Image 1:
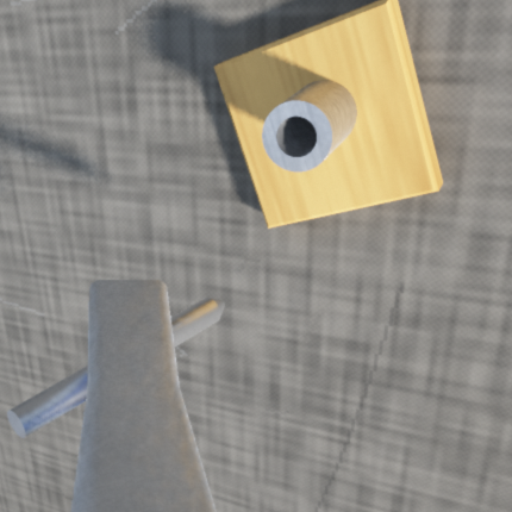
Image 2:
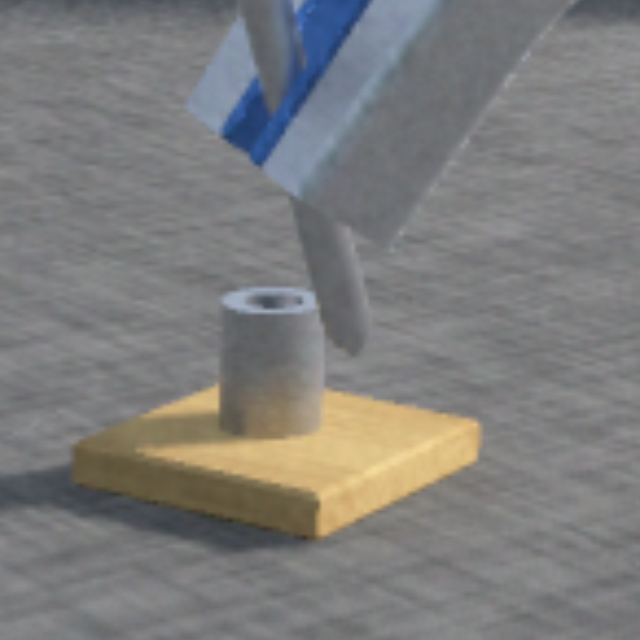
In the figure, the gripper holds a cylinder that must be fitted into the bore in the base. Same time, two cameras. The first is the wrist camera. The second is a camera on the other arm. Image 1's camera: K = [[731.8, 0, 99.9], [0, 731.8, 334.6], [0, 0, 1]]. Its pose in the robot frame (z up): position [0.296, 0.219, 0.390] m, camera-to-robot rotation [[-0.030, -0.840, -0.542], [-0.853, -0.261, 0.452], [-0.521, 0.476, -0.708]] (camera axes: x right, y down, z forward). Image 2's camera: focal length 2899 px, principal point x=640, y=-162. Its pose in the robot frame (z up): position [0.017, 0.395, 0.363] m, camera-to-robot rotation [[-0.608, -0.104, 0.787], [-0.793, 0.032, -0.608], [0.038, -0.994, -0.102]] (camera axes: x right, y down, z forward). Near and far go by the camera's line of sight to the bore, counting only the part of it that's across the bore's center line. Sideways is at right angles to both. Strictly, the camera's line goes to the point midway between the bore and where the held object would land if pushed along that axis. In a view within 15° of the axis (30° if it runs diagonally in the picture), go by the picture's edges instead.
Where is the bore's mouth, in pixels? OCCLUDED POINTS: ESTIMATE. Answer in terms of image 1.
x=296, y=137
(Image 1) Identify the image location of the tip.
x=222, y=303
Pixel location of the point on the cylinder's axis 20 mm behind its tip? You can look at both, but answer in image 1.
x=132, y=355
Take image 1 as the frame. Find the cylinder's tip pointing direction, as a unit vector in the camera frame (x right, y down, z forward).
[0.77, -0.43, 0.47]
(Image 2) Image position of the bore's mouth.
x=273, y=300
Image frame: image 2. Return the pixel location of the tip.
x=354, y=352
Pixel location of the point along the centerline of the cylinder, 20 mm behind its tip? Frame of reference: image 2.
x=305, y=159
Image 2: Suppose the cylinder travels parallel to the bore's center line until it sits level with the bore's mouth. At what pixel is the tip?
x=353, y=384
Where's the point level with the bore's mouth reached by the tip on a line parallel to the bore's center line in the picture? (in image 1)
x=229, y=295
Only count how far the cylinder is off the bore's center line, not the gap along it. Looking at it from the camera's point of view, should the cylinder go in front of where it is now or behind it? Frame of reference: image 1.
front
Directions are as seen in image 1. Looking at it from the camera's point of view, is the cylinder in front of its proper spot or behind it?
behind
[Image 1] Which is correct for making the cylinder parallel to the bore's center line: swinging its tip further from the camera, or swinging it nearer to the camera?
further
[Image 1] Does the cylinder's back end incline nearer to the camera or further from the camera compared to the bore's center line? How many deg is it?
16° further
